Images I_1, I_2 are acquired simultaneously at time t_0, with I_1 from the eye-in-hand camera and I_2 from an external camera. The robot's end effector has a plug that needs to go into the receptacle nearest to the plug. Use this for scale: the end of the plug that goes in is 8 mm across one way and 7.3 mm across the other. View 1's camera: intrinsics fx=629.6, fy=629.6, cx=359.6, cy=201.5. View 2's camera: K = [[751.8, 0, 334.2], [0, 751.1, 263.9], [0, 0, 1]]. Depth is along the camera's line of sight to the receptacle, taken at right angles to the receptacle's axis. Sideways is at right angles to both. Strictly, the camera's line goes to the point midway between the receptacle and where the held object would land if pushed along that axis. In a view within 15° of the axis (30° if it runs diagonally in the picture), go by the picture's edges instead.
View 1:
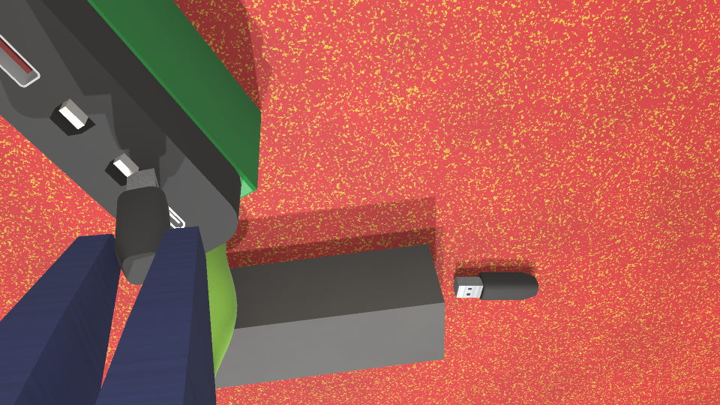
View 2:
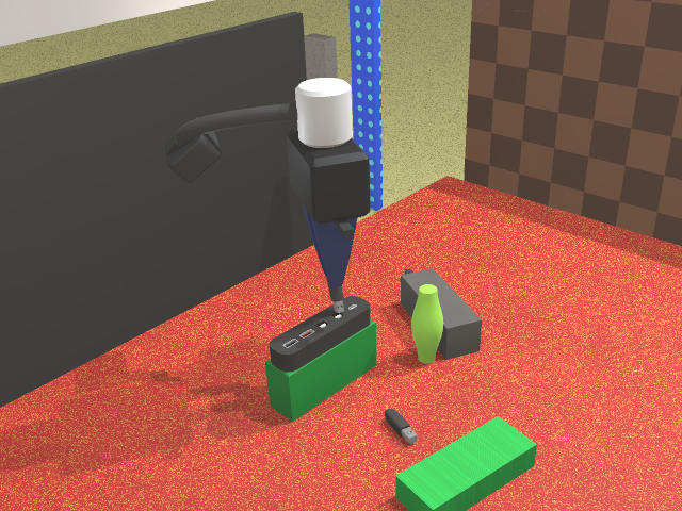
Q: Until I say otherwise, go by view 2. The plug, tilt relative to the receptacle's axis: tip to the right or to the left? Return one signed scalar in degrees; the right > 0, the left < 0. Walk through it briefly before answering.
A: Tip at x=340, y=311
20 mm back along its center line: x=335, y=291
If it were straight, that would be at x=339, y=292
The difference has a component of 3.2 px to the left
At about 1.12 px/mm, that's 3.2 / 1.12 = 2.9 mm
Its back end leans asin(2.9 / 20) = 8° that way, so its tip points to the right
=> 8

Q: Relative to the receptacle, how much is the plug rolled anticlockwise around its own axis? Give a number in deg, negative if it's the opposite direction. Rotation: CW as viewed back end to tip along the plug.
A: -28

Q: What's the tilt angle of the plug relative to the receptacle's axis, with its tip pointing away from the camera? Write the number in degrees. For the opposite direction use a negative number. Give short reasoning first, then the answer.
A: If it were straight, the plug would be seen about 57° from end-on
It's seen about 66° from end-on
Its back end leans 66 - 57 = 9° further from the camera, so its tip points nearer to the camera
=> -9

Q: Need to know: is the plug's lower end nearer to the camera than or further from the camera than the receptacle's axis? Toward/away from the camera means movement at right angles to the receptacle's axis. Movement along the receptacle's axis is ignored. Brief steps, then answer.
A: View 2: tip at x=340, y=311, receptacle at x=337, y=315
View 1: tip at x=143, y=183, receptacle at x=124, y=171
Let g be the gap along the axis, d the offset away from view 2's camera, and s the offset to the right in view 2
s ≈ 2.1 mm
In view 2 it looks 3.8 mm out along the axis: 0.83 g + 0.55 d = 3.8
In view 1 it looks 5.5 mm across the axis (right is positive): 0.97 d + 0.23 s = 5.5
Solving: g = 1.2 mm, d = 5.2 mm
=> further

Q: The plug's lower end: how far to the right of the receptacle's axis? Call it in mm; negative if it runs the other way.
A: 2.1

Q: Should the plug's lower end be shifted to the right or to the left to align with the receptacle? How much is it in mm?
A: 2.1 mm left

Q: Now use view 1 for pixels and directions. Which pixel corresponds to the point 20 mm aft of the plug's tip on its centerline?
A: x=143, y=222

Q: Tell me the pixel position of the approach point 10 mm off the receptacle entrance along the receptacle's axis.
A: x=116, y=193

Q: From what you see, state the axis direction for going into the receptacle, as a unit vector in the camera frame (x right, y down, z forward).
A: [-0.10, -0.60, 0.79]

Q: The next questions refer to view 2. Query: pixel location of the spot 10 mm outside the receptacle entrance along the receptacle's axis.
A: x=337, y=306

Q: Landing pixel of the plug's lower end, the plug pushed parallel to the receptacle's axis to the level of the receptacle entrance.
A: x=340, y=312

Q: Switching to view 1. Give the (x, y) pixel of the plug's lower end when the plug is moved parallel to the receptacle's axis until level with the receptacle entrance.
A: x=144, y=180
